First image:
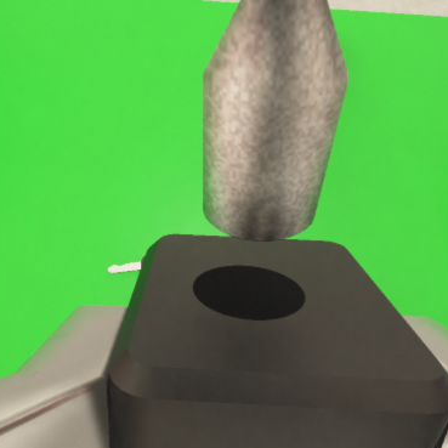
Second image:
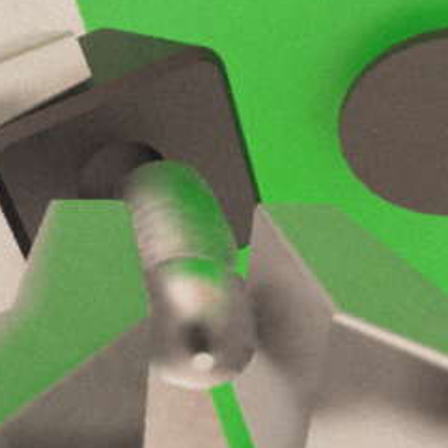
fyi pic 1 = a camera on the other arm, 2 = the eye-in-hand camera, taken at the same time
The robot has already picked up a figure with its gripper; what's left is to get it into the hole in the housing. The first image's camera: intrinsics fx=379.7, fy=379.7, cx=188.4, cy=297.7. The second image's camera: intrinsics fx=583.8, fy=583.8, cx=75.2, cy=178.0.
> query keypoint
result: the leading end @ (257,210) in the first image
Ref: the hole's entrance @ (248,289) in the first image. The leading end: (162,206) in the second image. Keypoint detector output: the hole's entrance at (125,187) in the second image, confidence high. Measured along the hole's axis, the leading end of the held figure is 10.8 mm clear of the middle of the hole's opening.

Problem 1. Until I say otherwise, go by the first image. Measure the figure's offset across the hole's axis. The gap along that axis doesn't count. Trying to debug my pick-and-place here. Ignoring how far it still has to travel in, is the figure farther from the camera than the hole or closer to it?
Farther

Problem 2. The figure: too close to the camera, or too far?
Too far

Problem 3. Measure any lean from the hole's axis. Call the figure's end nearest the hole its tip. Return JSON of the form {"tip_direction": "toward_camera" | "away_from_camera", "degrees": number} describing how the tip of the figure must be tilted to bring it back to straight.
{"tip_direction": "toward_camera", "degrees": 15}

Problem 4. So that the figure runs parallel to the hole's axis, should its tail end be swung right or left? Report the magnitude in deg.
0°
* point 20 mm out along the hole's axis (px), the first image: (267,137)
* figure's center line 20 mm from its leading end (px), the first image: (279,28)
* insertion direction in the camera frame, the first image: [-0.03, 0.86, 0.50]
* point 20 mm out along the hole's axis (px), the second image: (172,235)
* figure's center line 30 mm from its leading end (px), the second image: (194,327)
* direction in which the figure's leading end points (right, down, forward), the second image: [0.03, -0.35, 0.94]
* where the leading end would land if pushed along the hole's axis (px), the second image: (138,183)
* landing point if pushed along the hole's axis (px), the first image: (248,282)

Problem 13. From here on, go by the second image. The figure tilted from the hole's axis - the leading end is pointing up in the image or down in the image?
up

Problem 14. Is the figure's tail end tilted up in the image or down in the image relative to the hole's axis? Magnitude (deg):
down, 3°
